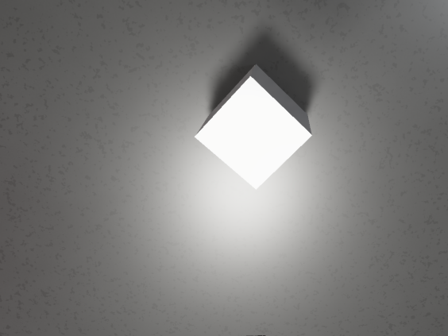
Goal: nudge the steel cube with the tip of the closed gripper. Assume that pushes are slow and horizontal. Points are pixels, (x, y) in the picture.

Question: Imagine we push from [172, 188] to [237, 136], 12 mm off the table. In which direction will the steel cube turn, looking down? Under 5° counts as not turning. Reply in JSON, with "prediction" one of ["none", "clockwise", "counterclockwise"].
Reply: {"prediction": "none"}
